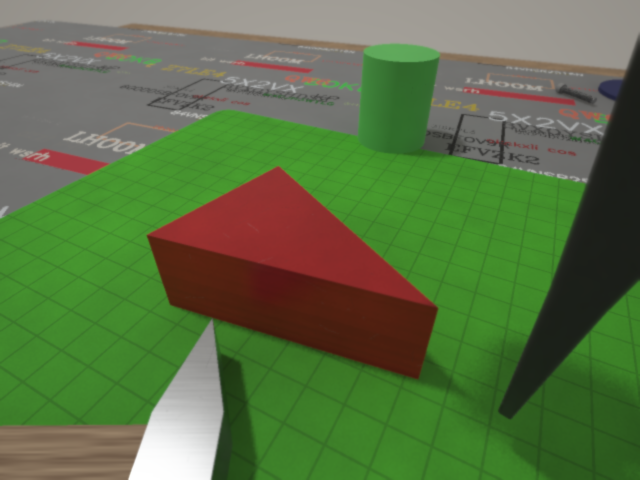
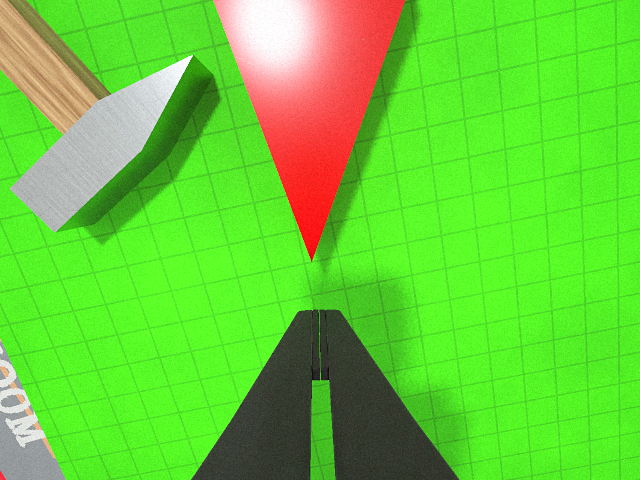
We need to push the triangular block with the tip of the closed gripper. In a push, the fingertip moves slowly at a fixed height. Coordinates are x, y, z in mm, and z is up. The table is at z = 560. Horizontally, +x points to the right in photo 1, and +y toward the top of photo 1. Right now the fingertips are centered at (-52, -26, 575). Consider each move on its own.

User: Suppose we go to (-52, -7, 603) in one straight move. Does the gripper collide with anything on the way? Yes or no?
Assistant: No

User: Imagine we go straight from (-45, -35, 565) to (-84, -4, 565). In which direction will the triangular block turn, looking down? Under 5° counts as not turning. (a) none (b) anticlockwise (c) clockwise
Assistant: a
